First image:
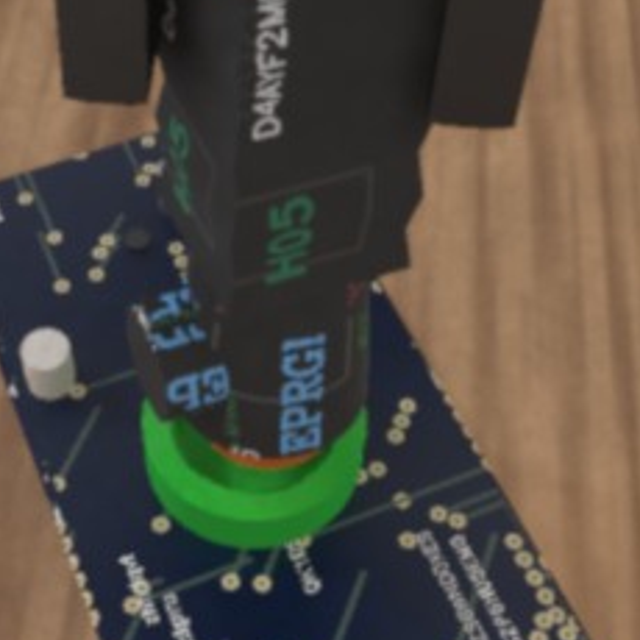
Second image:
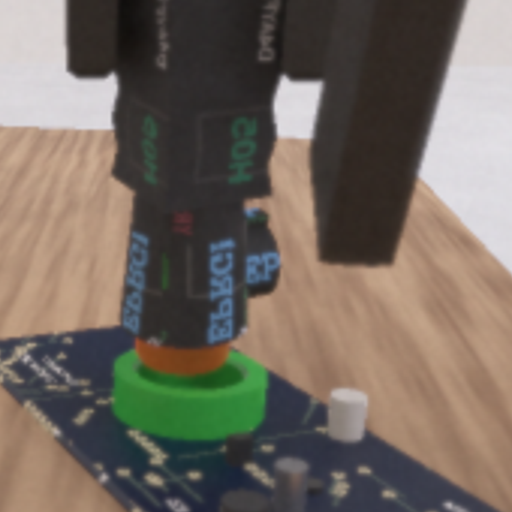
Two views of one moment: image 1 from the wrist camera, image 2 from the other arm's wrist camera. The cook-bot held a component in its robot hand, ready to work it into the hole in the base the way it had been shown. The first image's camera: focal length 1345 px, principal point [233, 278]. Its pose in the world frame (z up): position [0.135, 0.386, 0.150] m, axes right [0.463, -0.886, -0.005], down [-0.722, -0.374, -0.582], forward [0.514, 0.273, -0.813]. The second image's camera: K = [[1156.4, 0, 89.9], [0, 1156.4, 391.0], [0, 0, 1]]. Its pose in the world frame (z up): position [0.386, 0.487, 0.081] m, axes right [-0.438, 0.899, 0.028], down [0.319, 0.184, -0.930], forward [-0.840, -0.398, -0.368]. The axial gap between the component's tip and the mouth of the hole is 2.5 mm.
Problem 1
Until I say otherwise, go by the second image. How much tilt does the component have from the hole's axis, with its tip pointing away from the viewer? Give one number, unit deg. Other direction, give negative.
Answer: 7.9
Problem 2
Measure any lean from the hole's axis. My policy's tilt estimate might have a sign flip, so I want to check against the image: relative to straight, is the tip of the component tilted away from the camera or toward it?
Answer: The tip is tilted away from the camera.
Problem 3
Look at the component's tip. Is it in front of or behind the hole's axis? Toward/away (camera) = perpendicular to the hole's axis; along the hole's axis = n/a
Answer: behind
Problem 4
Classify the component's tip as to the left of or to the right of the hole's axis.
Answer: left
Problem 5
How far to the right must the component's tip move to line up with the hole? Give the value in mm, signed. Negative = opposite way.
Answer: 1.6
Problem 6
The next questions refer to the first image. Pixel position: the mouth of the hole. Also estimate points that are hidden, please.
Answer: [254, 417]
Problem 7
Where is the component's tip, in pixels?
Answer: [266, 413]
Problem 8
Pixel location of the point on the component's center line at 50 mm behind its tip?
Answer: [291, 74]
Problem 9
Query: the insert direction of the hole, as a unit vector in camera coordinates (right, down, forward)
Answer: [0.01, 0.58, 0.81]
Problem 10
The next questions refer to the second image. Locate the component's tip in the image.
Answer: [182, 353]
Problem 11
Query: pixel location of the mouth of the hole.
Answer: [190, 369]
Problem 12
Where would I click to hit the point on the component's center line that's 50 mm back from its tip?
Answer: [195, 66]
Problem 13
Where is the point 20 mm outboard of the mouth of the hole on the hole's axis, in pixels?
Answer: [197, 258]
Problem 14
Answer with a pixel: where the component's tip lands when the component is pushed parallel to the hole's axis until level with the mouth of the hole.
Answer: [181, 367]
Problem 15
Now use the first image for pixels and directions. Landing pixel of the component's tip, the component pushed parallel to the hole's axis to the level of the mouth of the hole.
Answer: [266, 424]
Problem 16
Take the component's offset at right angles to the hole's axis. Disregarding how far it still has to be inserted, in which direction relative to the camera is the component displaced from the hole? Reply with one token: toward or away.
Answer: toward
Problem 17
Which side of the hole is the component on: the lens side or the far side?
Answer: the lens side
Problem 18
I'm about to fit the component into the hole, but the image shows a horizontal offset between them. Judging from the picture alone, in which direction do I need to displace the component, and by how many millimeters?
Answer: Left, 1.5 mm.
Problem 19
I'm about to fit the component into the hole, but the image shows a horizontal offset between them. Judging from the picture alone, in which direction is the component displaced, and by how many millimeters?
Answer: Right, 1.5 mm.
